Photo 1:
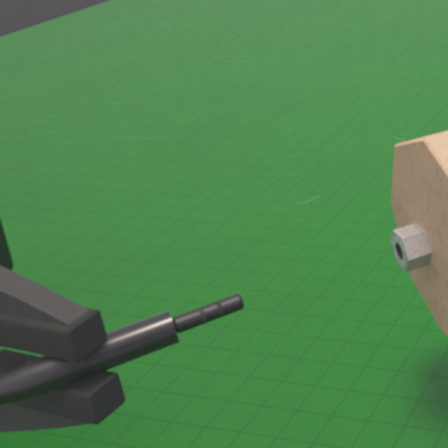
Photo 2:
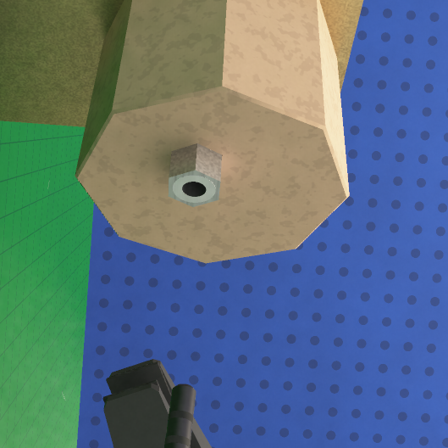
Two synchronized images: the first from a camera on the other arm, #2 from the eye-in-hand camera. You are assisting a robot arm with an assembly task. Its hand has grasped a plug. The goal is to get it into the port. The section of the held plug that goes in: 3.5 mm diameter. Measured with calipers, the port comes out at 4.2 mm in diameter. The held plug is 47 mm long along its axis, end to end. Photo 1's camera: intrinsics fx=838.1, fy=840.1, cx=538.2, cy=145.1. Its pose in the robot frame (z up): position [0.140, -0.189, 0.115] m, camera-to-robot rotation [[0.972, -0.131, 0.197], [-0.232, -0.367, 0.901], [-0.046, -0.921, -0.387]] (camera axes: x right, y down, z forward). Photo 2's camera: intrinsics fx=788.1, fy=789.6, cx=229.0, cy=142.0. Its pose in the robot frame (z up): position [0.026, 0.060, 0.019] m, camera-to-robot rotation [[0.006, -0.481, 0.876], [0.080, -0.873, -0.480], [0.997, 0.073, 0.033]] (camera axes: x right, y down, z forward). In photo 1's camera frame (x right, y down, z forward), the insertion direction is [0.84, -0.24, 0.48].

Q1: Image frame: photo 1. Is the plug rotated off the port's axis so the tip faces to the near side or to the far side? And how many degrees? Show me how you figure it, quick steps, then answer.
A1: If it were straight, the plug would be seen about 83° from end-on
It's seen about 84° from end-on
Its back end leans 84 - 83 = 1° to the far side, so its tip points to the near side
Final answer: near side, 1°

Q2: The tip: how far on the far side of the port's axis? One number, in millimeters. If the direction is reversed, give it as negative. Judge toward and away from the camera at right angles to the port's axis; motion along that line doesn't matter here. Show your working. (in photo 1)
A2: Photo 1: tip at [242, 300], port at [399, 251]
Photo 2: tip at [184, 387], port at [194, 189]
Let g be the gap along the axis, d the offset away from photo 1's camera, and s the offset downward in photo 1
s ≈ -0.5 mm
In photo 1 it looks 34.4 mm out along the axis: 0.95 g + 0.3 d = 34.4
In photo 2 it looks 28.6 mm out along the axis: 0.78 g - 0.54 d + 0.32 s = 28.6
Solving: g = 36.4 mm, d = -0.7 mm
Final answer: -0.7

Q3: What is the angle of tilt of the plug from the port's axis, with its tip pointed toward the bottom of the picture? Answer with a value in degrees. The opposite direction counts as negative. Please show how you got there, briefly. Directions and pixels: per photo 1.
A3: Tip at [242, 300]
30 mm back along its center line: [88, 358]
If it were straight, that would be at [86, 351]
The difference has a component of 7.1 px toward the bottom of the picture
At about 5.14 px/mm, that's 7.1 / 5.14 = 1.4 mm
Its back end leans asin(1.4 / 30) = 3° that way, so its tip points toward the top of the picture
Final answer: -3

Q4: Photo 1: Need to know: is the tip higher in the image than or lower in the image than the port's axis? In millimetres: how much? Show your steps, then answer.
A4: Tip at [242, 300], port at [399, 251]
Gap along the axis ≈ 36.3 mm
Pushed straight in, it lands at [399, 248]
Its miss has a component of 2.1 px toward the top of the picture
Scale that way ≈ 4.3 px/mm
Offset = 2.1 / 4.3 = 0.5 mm
Final answer: higher, 0.5 mm
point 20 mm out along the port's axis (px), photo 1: [316, 278]
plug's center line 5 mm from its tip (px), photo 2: [180, 421]
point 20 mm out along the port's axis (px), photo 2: [186, 287]
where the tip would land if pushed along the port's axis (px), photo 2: [199, 191]

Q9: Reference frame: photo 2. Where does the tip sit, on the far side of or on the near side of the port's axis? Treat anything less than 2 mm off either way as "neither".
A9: neither

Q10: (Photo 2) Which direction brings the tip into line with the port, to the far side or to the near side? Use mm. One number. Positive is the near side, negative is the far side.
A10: 0.6
